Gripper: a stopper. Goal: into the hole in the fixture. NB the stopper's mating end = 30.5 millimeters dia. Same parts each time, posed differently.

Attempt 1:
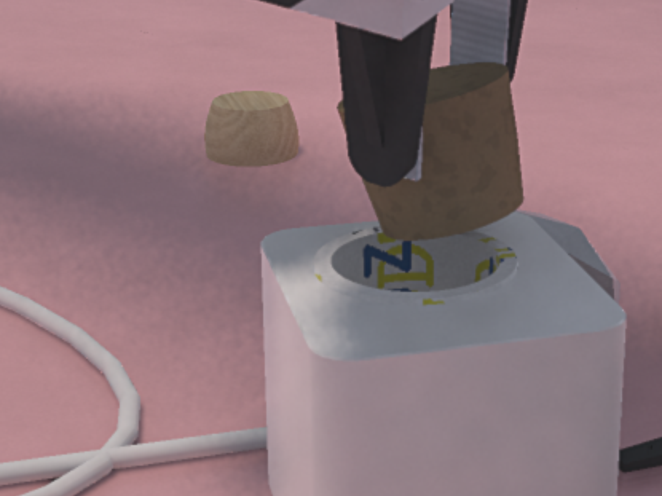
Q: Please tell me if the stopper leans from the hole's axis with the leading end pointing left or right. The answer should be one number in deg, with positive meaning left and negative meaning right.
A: -14

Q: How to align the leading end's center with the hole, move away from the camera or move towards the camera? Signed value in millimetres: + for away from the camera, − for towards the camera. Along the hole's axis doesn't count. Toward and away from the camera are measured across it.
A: -12.5

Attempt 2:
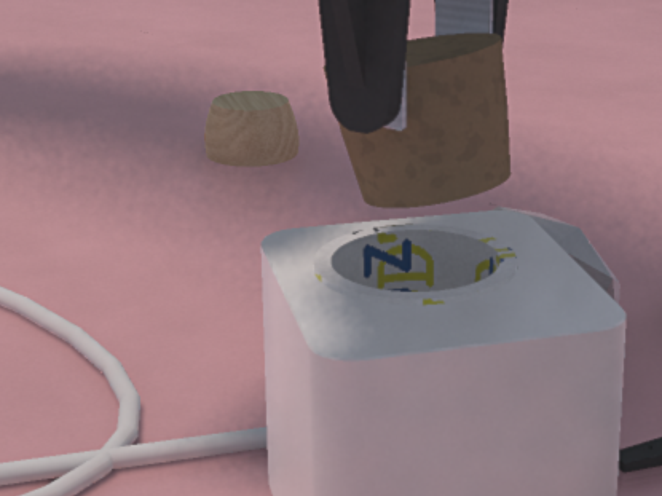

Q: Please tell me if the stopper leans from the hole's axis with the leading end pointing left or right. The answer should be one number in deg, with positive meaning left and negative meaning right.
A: -11

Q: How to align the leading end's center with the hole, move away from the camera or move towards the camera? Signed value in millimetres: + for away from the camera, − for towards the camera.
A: -6.5
